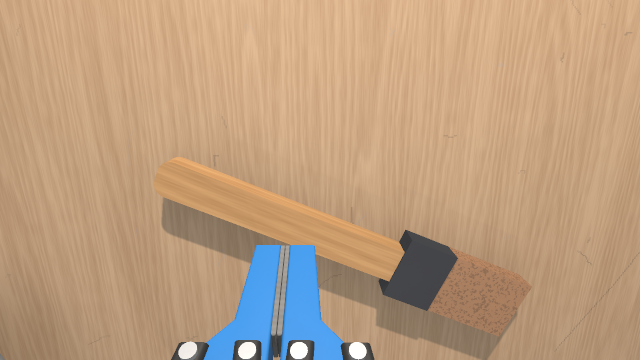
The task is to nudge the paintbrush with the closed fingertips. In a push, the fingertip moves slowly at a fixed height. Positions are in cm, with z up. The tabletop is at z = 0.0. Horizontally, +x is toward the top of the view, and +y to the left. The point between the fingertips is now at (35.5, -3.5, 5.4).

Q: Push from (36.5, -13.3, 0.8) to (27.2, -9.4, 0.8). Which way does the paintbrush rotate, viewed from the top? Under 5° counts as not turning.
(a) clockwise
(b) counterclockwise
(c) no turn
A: a
